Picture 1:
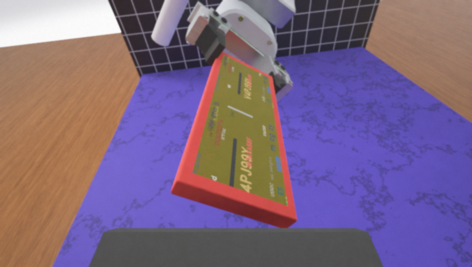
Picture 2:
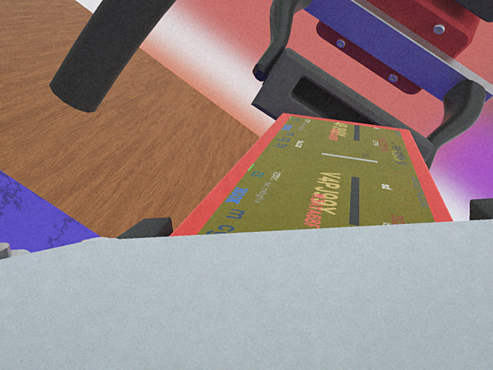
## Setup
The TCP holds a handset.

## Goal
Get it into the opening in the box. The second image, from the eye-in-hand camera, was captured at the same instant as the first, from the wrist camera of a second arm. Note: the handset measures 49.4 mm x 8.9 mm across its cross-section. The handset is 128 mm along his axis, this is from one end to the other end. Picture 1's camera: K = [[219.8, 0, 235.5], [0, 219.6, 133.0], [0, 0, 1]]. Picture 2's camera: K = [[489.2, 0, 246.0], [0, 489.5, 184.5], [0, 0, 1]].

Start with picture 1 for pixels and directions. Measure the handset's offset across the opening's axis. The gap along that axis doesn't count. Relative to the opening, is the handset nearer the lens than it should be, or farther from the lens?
Farther
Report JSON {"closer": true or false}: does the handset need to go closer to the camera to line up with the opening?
{"closer": true}
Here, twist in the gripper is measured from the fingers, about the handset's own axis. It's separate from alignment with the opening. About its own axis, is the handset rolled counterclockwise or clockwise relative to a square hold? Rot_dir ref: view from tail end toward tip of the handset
clockwise
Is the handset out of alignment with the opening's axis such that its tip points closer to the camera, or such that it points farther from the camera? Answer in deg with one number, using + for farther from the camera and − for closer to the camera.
-3
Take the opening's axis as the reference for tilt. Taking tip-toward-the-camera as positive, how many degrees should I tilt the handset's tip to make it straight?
-3 degrees
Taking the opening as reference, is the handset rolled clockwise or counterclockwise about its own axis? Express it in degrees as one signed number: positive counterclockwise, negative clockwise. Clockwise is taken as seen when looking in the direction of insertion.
26
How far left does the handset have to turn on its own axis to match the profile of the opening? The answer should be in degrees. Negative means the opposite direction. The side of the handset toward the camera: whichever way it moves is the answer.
26
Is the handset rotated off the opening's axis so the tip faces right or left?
left
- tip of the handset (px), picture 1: [236, 207]
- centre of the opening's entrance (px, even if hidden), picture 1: [237, 239]
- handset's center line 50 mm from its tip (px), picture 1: [241, 126]
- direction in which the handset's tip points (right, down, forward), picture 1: [-0.05, 0.64, -0.77]
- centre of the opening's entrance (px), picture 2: [346, 119]
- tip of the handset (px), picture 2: [342, 132]
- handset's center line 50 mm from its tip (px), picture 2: [337, 165]
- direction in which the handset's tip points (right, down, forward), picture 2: [0.22, -0.30, 0.93]
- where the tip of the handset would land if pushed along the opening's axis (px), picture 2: [341, 126]
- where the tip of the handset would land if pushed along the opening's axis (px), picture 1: [237, 243]
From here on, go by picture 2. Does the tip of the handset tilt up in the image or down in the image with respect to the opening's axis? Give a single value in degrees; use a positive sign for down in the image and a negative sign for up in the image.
-1
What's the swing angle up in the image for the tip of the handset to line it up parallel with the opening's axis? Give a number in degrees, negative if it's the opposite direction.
-1
